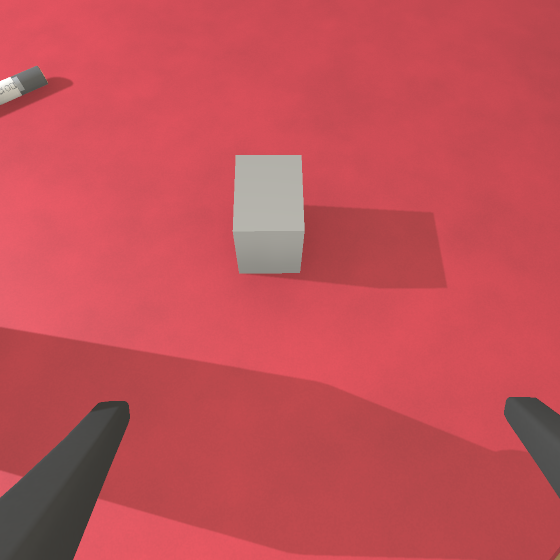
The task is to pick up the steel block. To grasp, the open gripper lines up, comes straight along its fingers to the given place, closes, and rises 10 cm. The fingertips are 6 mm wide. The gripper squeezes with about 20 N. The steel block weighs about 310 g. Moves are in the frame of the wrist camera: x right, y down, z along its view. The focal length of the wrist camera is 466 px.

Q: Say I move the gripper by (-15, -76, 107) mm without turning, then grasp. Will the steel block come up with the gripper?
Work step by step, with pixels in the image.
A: Open fingertips: (173, 177) and (359, 176)
Their height above the table: 23 mm
Way in: clear.
The fingers overlap it by 22 mm from their tips.
Width at the pads: 27 mm
Once gripped, the pads press on it head-on.
Weight: about 310 g
Center of mass: (269, 216)
The pads can hold that.
Answer: Yes.

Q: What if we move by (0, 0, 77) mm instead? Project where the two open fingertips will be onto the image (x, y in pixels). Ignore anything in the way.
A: (193, 355) and (410, 353)
